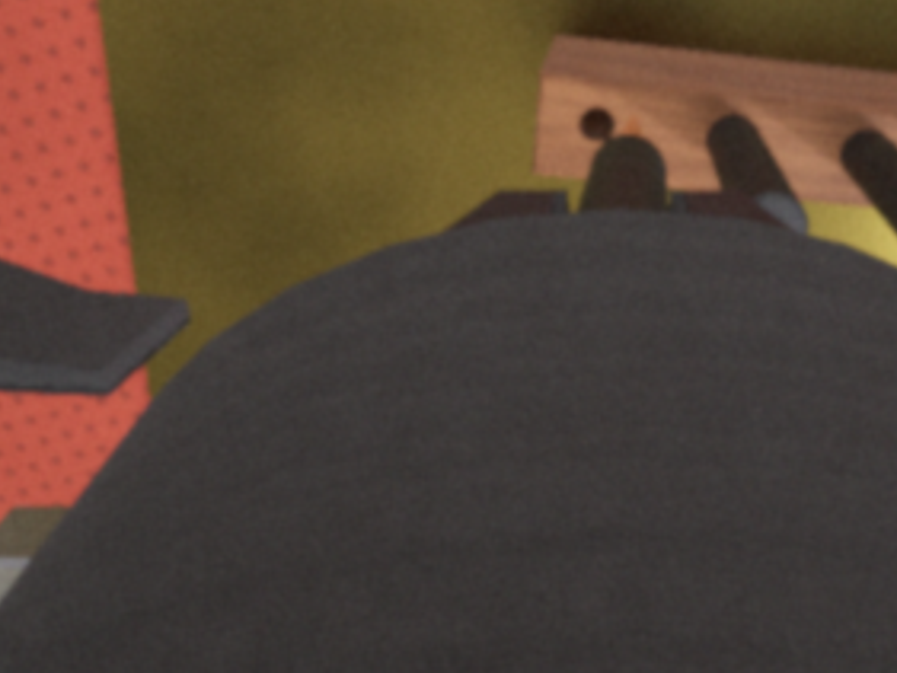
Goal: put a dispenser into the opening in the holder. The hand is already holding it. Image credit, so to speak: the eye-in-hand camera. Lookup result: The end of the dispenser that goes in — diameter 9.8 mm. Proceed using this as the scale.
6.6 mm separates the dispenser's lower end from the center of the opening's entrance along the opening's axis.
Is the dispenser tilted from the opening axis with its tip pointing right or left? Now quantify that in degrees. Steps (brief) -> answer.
Tip at [633, 118]
50 mm back along its center line: [628, 167]
If it were straight, that would be at [637, 187]
The difference has a component of 9.6 px left
At about 4.88 px/mm, that's 9.6 / 4.88 = 2.0 mm
Its back end leans asin(2.0 / 50) = 2° that way, so its tip points right
=> 2 degrees right

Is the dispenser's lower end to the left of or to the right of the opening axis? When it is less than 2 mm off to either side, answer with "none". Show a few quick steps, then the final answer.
Tip at [633, 118], opening at [596, 124]
Gap along the axis ≈ 6.6 mm
Pushed straight in, it lands at [633, 111]
Its miss has a component of 36.0 px right
Scale that way ≈ 3.62 px/mm
Offset = 36.0 / 3.62 = 9.9 mm
=> right

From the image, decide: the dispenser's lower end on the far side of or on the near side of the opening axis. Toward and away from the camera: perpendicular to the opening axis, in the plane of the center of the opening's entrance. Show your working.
Tip at [633, 118], opening at [596, 124]
Gap along the axis ≈ 6.6 mm
Pushed straight in, it lands at [633, 111]
Its miss has a component of 13.7 px to the near side
Scale that way ≈ 3.47 px/mm
Offset = 13.7 / 3.47 = 3.9 mm
=> near side

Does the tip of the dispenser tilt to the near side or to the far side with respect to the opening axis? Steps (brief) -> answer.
If it were straight, the dispenser would be seen about 17° from end-on
It's seen about 11° from end-on
Its back end leans 17 - 11 = 6° to the near side, so its tip points to the far side
=> far side
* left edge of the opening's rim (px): [578, 124]
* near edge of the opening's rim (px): [597, 106]
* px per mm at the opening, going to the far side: 3.5
